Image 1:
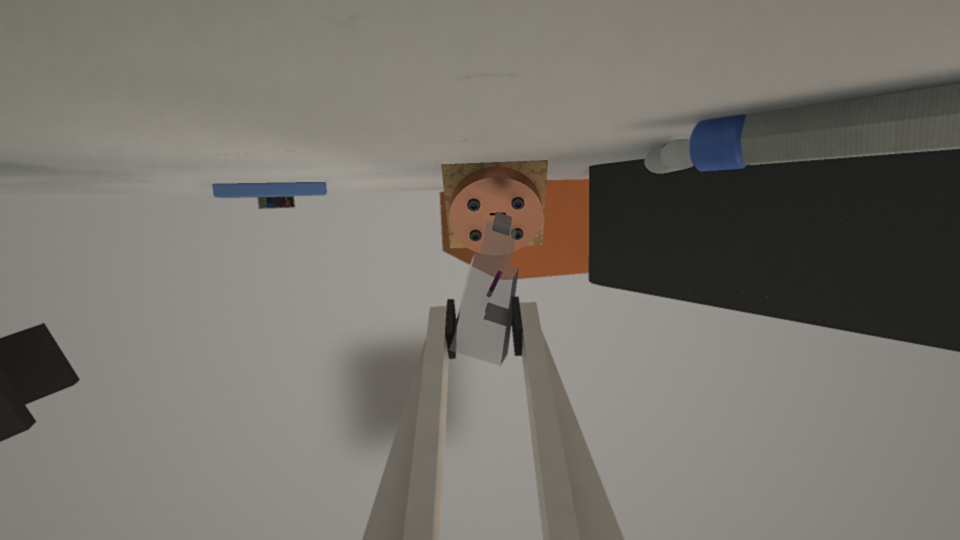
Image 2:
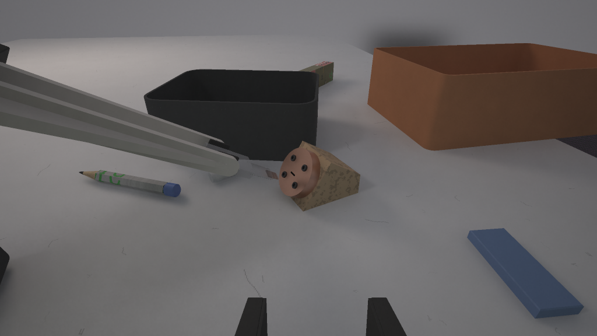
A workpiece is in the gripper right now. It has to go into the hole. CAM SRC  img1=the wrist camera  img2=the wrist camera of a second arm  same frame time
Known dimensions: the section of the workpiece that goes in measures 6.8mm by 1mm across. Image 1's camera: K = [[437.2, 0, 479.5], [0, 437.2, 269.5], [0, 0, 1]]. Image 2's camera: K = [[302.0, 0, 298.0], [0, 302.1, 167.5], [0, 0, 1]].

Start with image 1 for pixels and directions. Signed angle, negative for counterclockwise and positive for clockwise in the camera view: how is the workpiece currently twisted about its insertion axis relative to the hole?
19°
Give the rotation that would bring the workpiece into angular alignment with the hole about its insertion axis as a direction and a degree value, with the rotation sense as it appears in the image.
anticlockwise 19 deg
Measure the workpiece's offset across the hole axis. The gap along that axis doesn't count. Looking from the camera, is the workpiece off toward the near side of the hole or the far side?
Near side
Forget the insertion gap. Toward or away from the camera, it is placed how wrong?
Too much toward the camera
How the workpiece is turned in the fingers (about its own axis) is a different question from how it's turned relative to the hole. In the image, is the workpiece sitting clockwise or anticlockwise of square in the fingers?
clockwise
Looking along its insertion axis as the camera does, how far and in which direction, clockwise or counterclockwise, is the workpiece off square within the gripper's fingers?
It's 19° clockwise off square in the fingers.
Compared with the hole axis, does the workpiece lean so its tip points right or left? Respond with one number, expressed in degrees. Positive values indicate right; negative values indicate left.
9
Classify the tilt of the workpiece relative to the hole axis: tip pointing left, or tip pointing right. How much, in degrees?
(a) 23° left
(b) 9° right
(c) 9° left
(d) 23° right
b
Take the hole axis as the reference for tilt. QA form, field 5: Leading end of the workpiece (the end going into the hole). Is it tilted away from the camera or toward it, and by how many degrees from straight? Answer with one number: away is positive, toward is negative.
-2°
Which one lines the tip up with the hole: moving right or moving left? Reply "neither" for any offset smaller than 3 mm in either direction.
neither
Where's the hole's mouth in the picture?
(497, 214)
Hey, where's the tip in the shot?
(503, 215)
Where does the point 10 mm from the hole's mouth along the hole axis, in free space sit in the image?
(498, 228)
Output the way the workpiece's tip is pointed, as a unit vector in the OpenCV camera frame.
[0.15, -0.69, 0.71]
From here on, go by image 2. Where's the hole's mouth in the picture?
(292, 173)
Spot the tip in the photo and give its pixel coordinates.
(276, 176)
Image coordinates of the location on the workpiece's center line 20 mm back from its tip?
(257, 170)
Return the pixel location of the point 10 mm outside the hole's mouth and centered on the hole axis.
(282, 170)
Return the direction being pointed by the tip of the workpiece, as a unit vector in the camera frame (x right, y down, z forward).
[0.63, 0.23, 0.74]
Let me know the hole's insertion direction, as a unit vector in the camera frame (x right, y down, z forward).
[0.74, 0.26, 0.62]
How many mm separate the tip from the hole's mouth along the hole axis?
11 mm
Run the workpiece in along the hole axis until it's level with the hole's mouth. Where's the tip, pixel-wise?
(287, 179)
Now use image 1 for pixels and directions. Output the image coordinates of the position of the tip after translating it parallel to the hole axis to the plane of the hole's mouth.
(502, 200)
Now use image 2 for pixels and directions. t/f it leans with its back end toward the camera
true
